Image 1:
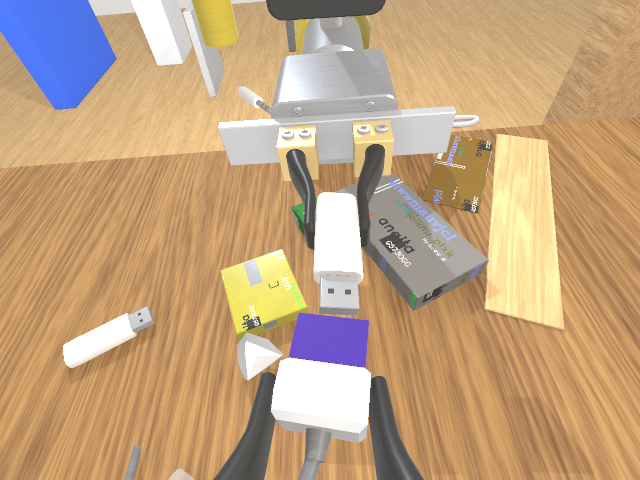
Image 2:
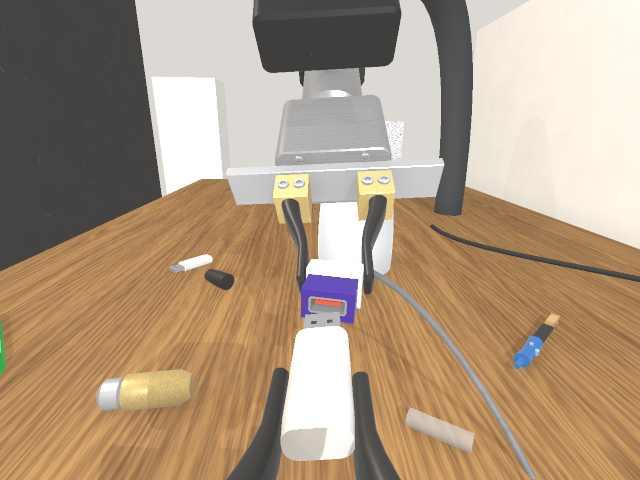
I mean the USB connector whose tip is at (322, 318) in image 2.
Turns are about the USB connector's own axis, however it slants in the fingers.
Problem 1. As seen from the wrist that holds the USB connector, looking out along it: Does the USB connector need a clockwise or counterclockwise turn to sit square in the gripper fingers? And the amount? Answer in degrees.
Clockwise, 9 degrees
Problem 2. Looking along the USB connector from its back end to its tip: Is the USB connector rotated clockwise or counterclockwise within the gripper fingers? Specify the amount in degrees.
Counterclockwise, 9 degrees
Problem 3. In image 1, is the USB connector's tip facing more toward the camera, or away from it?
Toward
